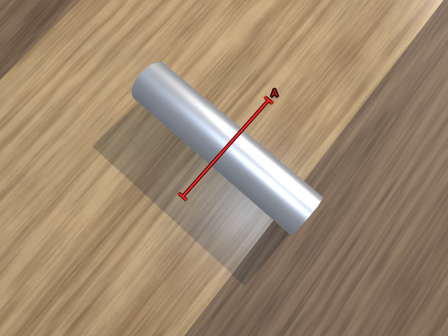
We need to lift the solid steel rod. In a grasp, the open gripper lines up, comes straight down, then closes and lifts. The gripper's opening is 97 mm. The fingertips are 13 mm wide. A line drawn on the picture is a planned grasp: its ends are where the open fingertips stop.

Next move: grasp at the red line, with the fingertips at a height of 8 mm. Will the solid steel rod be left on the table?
No.
